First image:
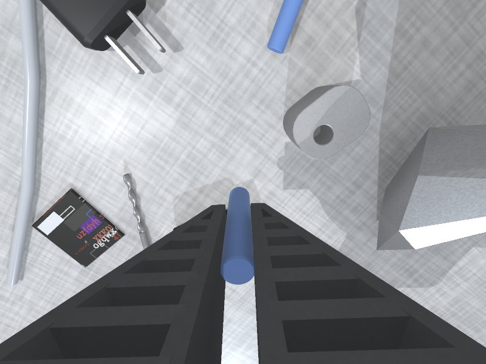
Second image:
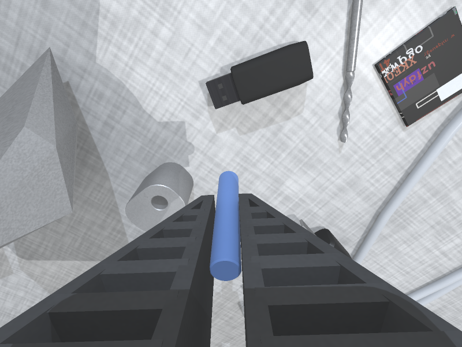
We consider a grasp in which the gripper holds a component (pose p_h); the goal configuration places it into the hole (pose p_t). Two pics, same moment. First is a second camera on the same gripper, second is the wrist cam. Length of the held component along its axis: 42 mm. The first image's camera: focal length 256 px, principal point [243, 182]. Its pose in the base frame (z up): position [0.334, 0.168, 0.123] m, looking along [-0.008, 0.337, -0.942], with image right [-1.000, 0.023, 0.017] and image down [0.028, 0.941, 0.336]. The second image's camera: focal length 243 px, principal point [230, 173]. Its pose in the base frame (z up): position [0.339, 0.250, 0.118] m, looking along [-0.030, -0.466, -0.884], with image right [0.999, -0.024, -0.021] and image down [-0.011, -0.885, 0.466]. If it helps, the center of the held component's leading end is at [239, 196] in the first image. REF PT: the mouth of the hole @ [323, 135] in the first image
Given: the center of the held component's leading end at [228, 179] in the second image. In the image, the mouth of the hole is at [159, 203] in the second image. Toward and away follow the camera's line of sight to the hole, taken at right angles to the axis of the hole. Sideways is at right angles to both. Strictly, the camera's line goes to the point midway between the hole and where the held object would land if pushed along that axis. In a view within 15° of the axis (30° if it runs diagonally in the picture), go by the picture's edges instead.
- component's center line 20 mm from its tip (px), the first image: [238, 221]
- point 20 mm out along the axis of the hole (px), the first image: [343, 145]
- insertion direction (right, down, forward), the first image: [-0.02, -0.34, 0.94]
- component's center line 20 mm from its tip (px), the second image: [227, 211]
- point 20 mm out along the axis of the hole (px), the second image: [145, 232]
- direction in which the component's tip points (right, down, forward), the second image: [0.01, -0.48, 0.88]
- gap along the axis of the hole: 12.5 mm
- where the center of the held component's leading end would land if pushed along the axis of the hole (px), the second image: [229, 164]
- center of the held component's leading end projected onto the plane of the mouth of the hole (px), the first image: [239, 184]
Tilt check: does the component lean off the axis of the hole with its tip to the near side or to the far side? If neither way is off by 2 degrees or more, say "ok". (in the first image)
ok
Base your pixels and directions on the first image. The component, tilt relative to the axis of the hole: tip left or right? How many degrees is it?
0 degrees
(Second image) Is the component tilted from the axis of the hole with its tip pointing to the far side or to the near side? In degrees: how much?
0 degrees
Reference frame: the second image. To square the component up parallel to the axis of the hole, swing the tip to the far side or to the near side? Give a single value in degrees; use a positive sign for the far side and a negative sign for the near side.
0
